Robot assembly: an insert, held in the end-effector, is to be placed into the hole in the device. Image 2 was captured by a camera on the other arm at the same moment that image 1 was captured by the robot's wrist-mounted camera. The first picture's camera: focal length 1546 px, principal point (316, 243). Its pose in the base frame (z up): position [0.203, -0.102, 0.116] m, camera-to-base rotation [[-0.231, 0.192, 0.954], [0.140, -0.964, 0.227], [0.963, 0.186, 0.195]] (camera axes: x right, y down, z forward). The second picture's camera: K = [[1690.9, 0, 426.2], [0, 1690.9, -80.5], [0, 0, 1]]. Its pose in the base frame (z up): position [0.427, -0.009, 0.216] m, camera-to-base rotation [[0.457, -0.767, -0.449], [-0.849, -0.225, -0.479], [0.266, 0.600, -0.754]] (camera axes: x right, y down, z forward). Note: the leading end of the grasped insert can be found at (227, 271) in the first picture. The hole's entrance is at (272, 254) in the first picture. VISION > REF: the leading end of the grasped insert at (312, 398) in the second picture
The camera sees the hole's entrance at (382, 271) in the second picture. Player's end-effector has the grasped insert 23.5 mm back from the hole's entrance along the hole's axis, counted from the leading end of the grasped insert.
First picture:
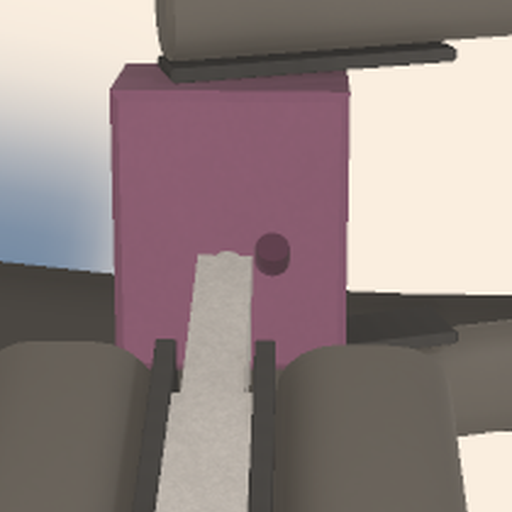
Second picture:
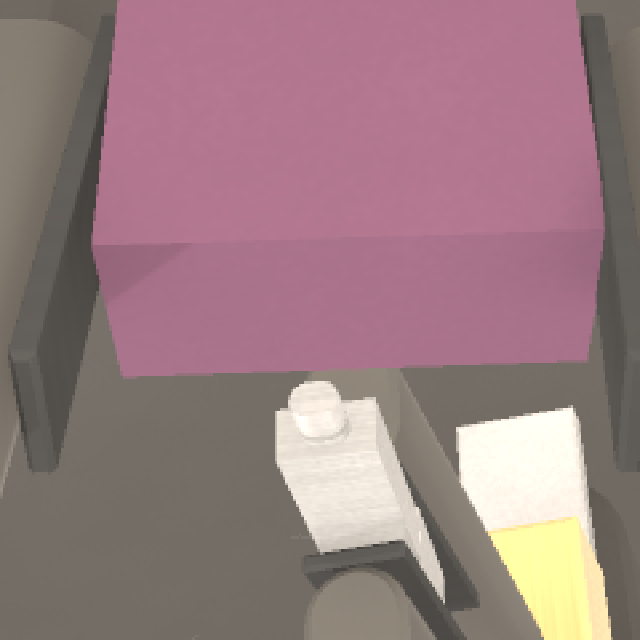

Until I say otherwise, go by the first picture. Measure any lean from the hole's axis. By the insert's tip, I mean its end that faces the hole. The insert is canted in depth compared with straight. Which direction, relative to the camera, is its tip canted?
Toward the camera
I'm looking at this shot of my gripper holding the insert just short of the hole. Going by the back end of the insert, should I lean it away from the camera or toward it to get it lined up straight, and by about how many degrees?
Toward the camera, 10°
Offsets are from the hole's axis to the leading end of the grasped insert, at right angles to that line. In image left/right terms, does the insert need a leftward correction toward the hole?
No
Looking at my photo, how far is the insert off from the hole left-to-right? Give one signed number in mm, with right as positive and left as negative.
-4.0 mm
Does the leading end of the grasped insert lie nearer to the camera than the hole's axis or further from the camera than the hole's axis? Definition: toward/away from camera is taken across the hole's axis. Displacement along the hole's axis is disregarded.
Nearer
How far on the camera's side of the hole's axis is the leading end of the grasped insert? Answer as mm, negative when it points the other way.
5.2
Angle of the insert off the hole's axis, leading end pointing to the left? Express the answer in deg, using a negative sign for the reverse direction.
1
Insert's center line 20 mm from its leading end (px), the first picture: (217, 392)
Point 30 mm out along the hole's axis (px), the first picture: (265, 358)
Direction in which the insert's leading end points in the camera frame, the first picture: [-0.01, -0.44, 0.90]
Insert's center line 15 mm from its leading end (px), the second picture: (349, 483)
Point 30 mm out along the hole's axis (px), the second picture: (385, 475)
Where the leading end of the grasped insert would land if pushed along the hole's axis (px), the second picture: (300, 231)
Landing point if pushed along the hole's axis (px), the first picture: (238, 201)
